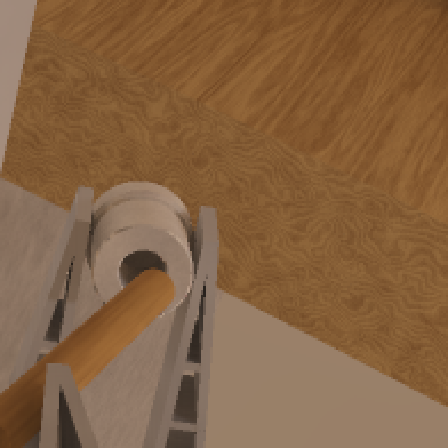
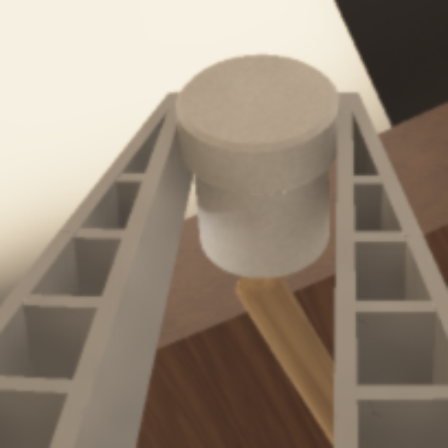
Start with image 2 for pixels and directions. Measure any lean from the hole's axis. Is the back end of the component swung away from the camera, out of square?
No

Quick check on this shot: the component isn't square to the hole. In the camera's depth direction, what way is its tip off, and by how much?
Away from the camera, 6°

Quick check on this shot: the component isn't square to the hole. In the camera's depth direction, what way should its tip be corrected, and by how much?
Toward the camera, 6°

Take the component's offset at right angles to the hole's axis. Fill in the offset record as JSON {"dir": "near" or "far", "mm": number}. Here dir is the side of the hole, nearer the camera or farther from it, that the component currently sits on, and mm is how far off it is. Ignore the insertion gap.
{"dir": "far", "mm": 1.5}

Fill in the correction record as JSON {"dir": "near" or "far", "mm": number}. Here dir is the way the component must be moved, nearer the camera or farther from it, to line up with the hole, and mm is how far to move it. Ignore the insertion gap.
{"dir": "near", "mm": 1.5}

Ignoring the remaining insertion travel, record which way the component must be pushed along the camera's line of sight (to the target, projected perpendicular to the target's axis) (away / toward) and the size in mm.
Toward, 1.5 mm

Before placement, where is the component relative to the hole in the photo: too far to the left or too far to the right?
It's too far to the left.

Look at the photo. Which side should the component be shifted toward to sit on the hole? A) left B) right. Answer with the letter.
B

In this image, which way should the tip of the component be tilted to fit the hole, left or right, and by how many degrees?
Right, 22 degrees

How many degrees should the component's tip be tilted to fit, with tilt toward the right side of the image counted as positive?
22°
